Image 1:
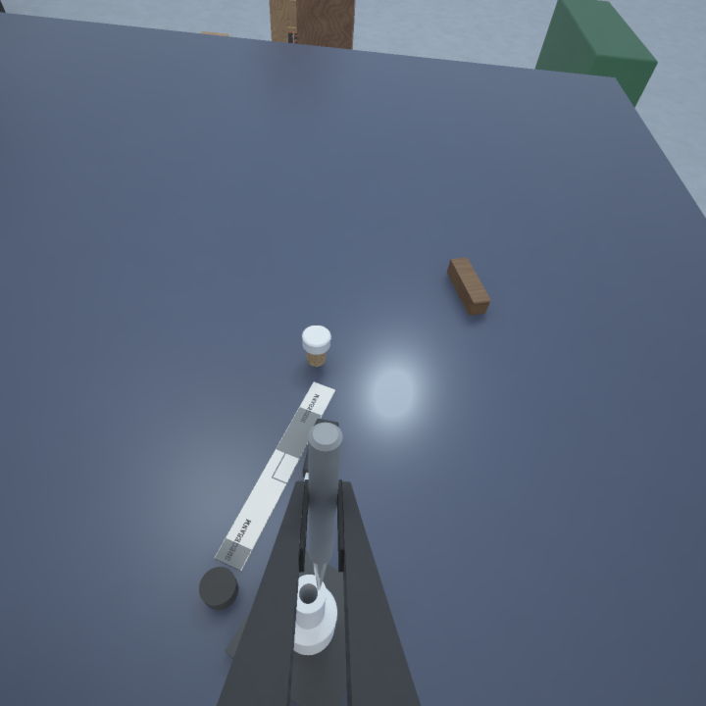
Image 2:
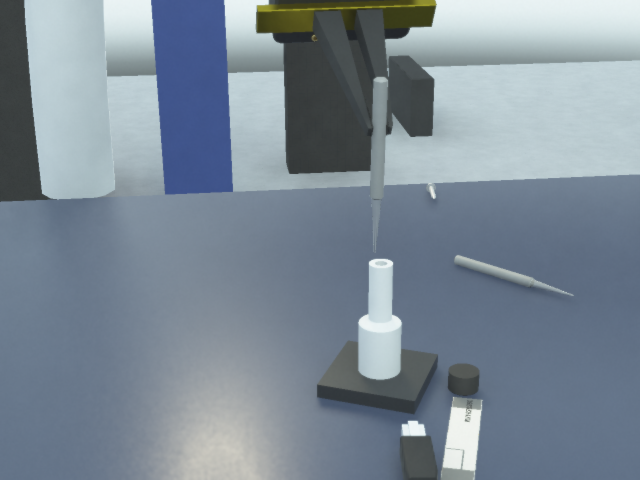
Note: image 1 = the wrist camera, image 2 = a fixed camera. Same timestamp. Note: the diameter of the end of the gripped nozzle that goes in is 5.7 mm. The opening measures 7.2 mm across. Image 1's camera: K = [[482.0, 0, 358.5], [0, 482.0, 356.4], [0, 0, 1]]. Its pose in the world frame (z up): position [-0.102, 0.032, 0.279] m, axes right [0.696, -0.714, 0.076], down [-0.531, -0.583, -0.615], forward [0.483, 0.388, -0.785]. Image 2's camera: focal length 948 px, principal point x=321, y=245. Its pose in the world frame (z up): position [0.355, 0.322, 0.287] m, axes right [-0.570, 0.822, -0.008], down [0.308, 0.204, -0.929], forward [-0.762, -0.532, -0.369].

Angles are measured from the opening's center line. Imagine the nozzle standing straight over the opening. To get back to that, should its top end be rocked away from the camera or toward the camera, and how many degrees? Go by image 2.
Away from the camera, 5 degrees.
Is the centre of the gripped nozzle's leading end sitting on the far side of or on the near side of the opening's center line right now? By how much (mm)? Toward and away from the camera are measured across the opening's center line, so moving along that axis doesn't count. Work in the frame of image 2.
1.1 mm to the near side
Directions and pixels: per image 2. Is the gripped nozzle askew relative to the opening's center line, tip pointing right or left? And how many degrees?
1 degree left
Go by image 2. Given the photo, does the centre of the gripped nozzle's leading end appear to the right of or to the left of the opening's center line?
left
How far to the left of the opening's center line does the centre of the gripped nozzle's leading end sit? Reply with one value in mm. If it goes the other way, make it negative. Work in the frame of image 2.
3.8
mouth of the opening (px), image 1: x=308, y=593
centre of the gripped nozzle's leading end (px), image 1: x=318, y=588
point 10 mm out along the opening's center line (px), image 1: x=308, y=587
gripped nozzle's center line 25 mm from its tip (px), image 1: x=320, y=563
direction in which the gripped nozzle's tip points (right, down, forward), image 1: [-0.07, 0.68, 0.73]
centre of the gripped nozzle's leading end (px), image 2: x=374, y=252
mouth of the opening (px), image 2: x=381, y=263
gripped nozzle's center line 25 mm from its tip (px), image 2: x=375, y=212
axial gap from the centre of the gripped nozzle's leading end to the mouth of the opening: 7.2 mm
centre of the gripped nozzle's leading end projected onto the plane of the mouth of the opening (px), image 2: x=374, y=263
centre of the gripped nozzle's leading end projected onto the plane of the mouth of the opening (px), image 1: x=318, y=593
